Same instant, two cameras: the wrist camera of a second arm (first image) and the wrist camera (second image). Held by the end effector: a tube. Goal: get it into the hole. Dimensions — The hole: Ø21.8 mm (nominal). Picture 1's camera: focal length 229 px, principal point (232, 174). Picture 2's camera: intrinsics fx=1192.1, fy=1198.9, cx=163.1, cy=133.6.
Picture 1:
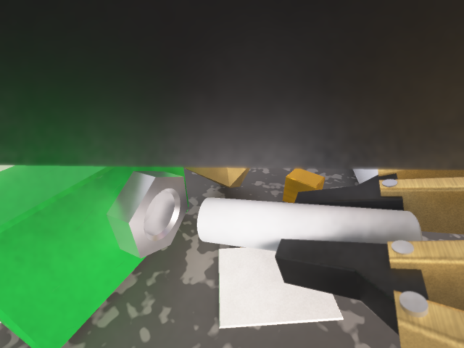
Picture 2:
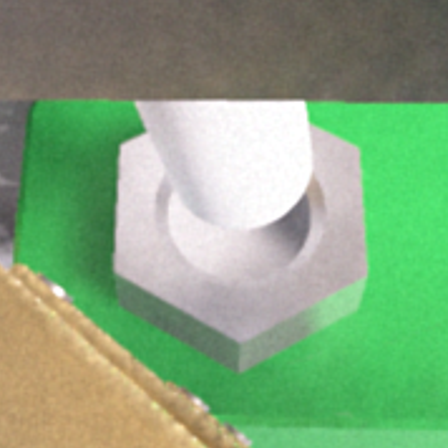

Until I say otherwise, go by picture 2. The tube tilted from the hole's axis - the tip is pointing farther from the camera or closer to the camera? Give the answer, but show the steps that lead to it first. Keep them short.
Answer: If it were straight, the tube would be seen about 30° from end-on
It's seen about 22° from end-on
Its back end leans 30 - 22 = 8° closer to the camera, so its tip points farther from the camera
Answer: farther

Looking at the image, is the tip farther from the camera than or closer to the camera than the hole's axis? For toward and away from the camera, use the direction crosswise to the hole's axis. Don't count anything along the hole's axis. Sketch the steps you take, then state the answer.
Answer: Picture 2: tip at (239, 161), hole at (240, 208)
Picture 1: tip at (207, 219), hole at (163, 214)
Let g be the gap along the axis, d the offset away from picture 2's camera, and s the offset to the right in picture 2
s ≈ -0.6 mm
In picture 2 it looks 6.1 mm out along the axis: 0.46 g + 0.89 d = 6.1
In picture 1 it looks 17.9 mm out along the axis: 0.83 g + 0.41 d - 0.38 s = 17.9
Solving: g = 24.0 mm, d = -5.6 mm
Answer: closer
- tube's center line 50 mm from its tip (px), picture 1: (332, 232)
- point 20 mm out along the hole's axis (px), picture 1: (199, 227)
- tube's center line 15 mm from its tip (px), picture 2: (226, 114)
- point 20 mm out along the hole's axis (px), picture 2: (245, 140)
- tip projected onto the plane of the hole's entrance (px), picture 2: (233, 241)
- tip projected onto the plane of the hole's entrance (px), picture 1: (163, 204)

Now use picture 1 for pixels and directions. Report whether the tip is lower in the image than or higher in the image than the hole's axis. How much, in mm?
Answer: higher, 4.3 mm

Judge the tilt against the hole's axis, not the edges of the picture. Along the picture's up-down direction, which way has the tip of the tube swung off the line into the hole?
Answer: Downward

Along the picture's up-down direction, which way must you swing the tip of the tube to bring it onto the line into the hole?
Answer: Upward
